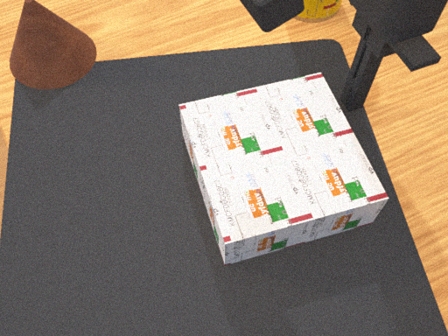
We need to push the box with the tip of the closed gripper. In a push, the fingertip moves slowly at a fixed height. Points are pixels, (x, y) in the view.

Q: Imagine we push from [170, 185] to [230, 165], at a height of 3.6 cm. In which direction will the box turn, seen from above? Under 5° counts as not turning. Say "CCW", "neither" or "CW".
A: neither
